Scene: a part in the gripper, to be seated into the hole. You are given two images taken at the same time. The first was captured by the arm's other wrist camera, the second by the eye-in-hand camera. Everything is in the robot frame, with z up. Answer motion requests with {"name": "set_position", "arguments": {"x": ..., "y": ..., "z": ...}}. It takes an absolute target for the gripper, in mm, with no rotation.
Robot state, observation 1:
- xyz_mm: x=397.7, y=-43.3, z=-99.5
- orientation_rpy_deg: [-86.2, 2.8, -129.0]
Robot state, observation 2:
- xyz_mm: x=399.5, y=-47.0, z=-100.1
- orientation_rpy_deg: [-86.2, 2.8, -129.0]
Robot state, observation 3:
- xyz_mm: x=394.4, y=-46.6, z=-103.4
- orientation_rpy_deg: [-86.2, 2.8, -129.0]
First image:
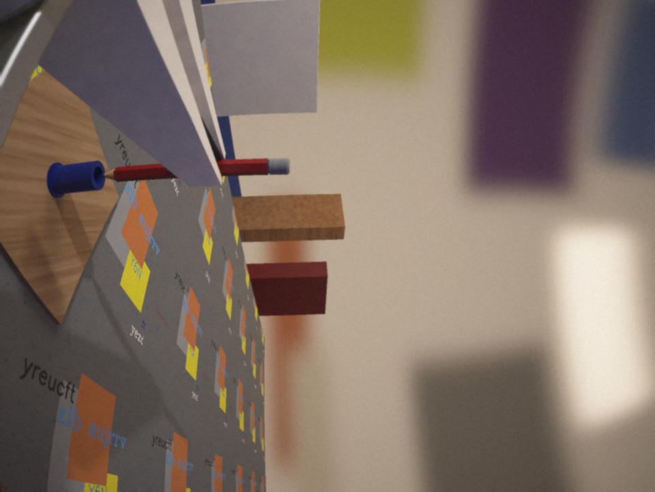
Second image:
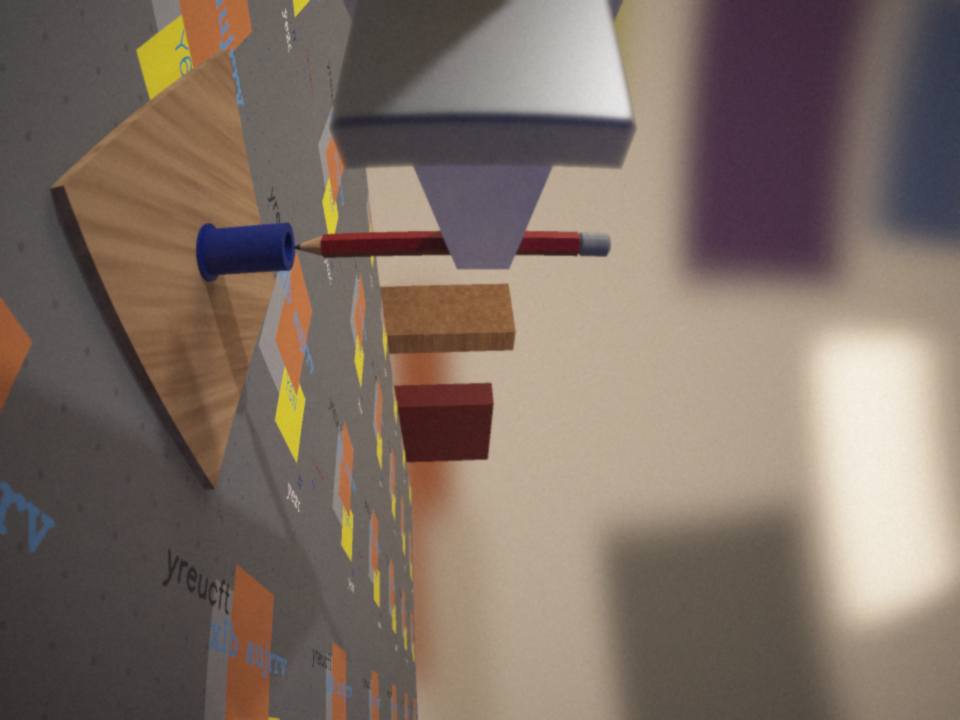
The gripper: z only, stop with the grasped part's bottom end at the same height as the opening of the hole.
{"name": "set_position", "arguments": {"x": 394.4, "y": -46.6, "z": -105.1}}
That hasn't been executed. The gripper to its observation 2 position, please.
{"name": "set_position", "arguments": {"x": 399.5, "y": -47.0, "z": -100.1}}
